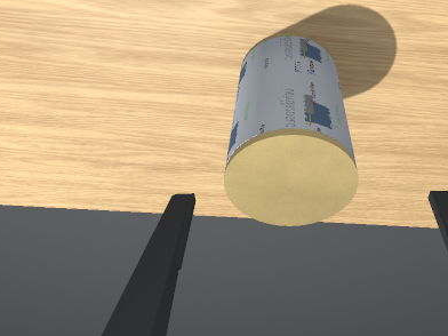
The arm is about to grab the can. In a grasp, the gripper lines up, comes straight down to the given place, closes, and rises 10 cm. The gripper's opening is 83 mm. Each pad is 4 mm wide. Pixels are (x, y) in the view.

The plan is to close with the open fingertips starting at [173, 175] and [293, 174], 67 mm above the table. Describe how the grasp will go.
A finger hits the can on the way in.
